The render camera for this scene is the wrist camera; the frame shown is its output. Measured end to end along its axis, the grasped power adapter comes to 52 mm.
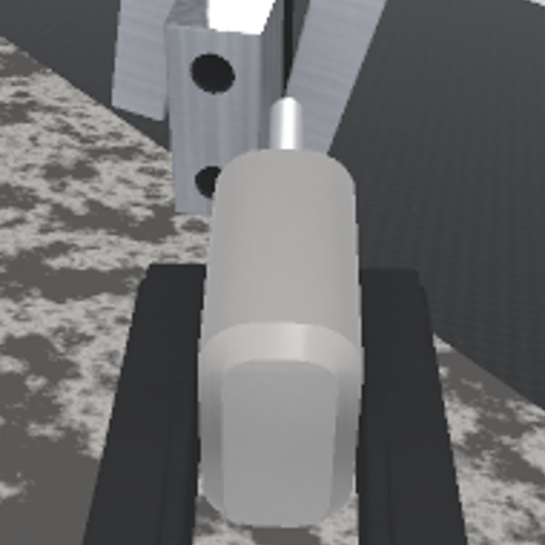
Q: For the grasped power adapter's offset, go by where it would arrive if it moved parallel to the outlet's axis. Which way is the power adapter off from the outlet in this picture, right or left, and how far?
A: Right, 11.4 mm
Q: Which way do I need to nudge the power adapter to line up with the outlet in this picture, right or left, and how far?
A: Left, 11.4 mm
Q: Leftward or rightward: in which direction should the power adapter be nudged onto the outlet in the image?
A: Leftward
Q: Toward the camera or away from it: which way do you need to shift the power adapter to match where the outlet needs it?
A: Away
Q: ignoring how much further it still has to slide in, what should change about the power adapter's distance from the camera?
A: make it farther
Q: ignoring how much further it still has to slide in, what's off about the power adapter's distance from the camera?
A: it's too close
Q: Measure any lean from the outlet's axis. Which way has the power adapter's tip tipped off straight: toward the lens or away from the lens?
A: Away from the lens, by 4.6°.
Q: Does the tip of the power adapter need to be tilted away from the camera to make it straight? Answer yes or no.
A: no
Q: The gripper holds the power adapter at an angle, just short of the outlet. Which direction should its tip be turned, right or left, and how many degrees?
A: Right, 9.1 degrees
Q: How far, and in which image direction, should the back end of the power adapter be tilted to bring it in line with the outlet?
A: 9.1° to the left
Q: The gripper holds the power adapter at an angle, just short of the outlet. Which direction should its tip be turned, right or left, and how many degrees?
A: Right, 9.1 degrees
